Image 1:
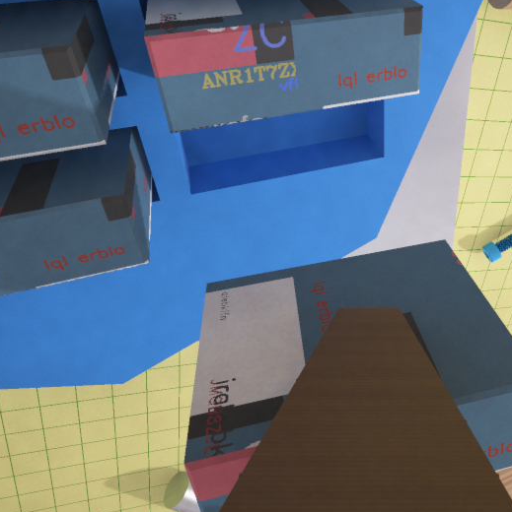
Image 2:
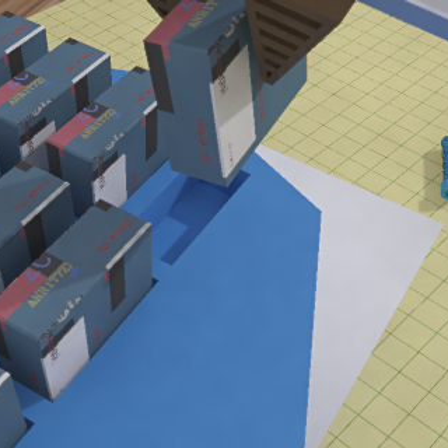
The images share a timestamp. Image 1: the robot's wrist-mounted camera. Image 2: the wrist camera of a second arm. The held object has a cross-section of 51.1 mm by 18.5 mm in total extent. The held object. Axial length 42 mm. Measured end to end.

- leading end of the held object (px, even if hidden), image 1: [334, 293]
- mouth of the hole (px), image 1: [288, 140]
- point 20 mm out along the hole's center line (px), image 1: [305, 179]
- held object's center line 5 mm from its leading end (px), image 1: [338, 307]
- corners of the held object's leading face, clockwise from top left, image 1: [211, 283], [440, 241], [441, 302], [227, 346]
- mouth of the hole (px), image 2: [187, 204]
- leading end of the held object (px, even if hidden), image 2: [242, 125]
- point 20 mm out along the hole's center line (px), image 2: [190, 160]
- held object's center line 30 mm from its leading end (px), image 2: [232, 32]
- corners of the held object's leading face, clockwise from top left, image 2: [256, 72], [304, 83], [226, 186], [175, 171]
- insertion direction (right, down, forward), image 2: [-0.06, 0.57, 0.82]
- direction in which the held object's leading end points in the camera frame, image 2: [0.13, 0.56, 0.82]
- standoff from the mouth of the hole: 41.2 mm
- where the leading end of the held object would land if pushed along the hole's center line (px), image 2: [229, 223]
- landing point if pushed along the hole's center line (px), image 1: [295, 192]
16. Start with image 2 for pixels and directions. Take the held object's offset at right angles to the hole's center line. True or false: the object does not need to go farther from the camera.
False
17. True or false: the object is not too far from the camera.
True
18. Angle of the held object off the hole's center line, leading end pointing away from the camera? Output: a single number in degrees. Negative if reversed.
1
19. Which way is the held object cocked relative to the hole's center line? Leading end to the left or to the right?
right
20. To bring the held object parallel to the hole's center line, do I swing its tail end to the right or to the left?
right
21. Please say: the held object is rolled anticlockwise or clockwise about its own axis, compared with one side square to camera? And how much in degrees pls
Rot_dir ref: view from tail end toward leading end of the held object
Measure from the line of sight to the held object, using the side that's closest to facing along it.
clockwise, 32°
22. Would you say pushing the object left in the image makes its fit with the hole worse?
No
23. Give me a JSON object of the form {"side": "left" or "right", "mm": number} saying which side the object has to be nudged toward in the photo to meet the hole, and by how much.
{"side": "left", "mm": 15.3}
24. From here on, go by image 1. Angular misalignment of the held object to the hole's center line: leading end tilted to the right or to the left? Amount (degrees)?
right, 4°
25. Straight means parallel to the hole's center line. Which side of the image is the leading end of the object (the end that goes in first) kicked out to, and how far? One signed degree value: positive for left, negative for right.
-4°
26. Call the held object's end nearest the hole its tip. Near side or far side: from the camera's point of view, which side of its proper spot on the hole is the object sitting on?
Far side
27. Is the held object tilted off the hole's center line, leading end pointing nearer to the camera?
no
